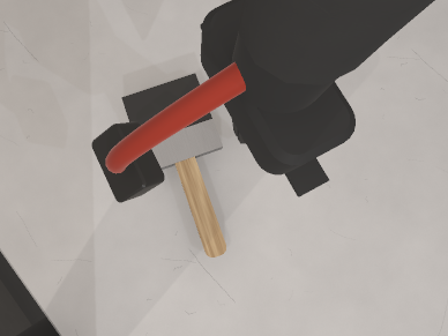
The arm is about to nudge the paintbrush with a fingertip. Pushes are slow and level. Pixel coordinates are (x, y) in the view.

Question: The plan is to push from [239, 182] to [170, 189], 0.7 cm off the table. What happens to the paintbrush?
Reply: It slides, and turns clockwise by about 25° (seen from above).
